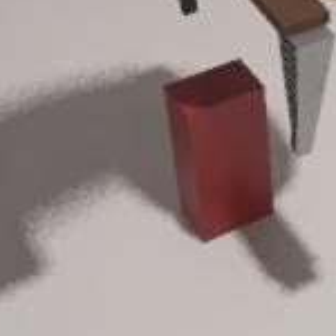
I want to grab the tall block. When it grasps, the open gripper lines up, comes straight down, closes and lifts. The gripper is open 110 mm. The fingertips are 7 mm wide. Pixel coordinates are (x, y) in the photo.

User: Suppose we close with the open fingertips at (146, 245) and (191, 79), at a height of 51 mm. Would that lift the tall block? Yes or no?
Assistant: No
